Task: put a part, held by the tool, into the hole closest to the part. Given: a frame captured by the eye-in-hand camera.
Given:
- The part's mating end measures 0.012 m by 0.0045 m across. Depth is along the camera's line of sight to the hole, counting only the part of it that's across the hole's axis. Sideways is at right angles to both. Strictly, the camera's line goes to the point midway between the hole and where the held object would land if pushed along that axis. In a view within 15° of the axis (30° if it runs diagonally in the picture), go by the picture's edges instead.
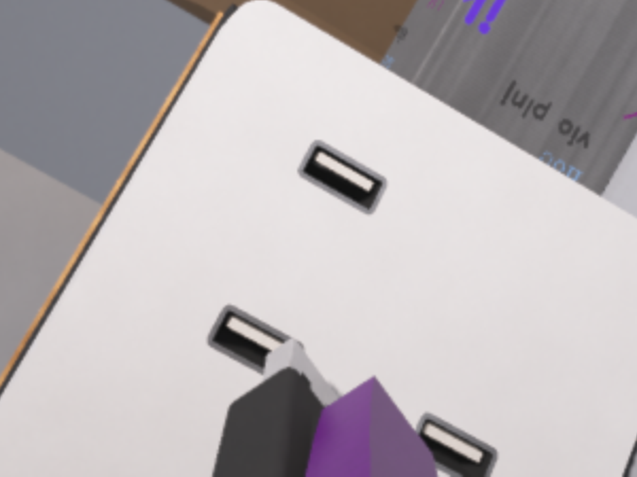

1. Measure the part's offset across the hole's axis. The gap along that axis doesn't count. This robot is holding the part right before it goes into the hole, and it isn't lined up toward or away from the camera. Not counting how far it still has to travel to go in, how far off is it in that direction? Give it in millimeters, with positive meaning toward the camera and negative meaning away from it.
-4.4 mm
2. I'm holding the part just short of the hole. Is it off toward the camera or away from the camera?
It's off away from the camera.
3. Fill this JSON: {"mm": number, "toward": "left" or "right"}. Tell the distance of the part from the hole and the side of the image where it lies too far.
{"mm": 3.3, "toward": "right"}
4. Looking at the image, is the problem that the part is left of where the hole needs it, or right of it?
It's right of it.
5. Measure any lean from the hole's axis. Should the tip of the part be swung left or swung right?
It should be swung left.
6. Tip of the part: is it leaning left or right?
Right.
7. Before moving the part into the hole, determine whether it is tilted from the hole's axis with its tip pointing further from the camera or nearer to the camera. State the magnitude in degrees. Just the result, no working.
nearer, 6°
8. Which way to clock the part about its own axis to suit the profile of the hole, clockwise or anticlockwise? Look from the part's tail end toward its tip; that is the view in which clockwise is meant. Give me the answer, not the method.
anticlockwise
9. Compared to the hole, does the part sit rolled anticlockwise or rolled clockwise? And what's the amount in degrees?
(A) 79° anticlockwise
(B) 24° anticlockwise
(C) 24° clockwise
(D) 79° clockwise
C
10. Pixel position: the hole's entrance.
x=256, y=344
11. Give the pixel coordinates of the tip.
x=306, y=380
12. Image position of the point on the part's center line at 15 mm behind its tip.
x=299, y=457
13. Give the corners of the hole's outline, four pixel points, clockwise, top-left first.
x=228, y=309, x=300, y=348, x=284, y=380, x=211, y=340
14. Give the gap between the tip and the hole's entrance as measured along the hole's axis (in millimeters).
11.5 mm
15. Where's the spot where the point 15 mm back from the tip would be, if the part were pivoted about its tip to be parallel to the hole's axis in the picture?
x=331, y=420
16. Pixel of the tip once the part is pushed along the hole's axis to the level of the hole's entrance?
x=290, y=356
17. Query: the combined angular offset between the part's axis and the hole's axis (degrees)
21°
